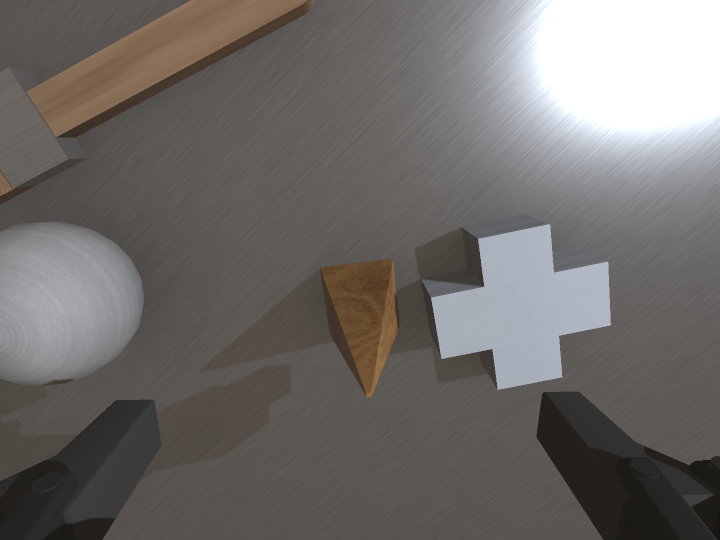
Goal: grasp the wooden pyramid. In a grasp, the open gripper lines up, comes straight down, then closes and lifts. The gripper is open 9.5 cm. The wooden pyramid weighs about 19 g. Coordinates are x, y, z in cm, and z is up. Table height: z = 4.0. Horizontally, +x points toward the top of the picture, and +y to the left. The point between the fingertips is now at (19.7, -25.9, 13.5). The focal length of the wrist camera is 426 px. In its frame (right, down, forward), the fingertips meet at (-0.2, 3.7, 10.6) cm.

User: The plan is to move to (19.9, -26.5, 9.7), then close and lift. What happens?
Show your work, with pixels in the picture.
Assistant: Open fingertips: (223, 347) and (506, 343)
Their height above the table: 5.7 cm
Way in: clear.
The fingers overlap it by 2.4 cm from their tips.
Width at the pads: 1.1 cm
Once gripped, the pads press on it about 10° from head-on.
Weight: about 19 g
Center of mass: (362, 314), 0.1 cm horizontally from the middle of where it's gripped
The pads can hold that.
Answer: It's held firmly, and lifts cleanly.

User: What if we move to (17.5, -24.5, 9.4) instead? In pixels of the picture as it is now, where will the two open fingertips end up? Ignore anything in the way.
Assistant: (176, 406) and (443, 401)

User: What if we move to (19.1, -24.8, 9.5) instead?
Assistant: (178, 366) and (456, 361)
